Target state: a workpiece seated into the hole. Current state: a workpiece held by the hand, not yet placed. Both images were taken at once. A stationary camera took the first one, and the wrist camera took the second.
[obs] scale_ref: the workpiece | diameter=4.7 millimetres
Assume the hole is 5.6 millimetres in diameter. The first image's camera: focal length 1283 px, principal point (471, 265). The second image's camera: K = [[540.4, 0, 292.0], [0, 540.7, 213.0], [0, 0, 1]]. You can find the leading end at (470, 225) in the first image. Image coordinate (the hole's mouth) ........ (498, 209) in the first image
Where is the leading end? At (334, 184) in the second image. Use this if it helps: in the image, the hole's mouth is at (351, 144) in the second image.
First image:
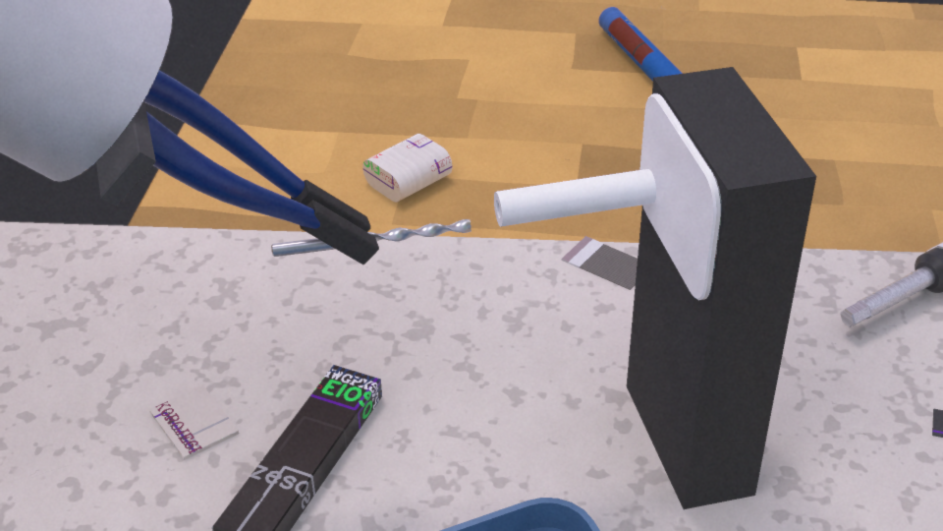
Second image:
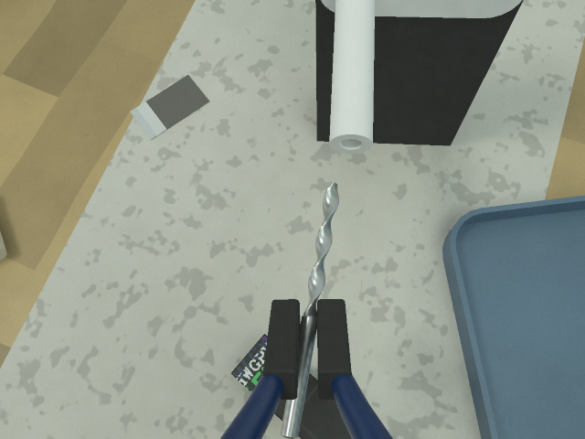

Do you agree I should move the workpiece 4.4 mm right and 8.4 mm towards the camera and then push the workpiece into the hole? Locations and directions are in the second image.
Not yet. Tilt the workpiece's rear end 8° right and 4° towards the camera, pivoting on its leading end. Then make that move, and push it straight in.
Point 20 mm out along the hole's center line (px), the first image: (441, 217)
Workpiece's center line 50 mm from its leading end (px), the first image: (328, 243)
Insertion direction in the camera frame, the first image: [0.97, -0.15, 0.17]
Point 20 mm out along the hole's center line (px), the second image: (349, 211)
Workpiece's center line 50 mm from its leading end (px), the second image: (302, 360)
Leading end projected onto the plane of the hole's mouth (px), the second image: (335, 157)
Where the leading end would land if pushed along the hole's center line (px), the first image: (495, 221)

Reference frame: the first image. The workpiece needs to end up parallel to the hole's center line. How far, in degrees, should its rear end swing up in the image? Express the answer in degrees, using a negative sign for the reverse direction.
-1
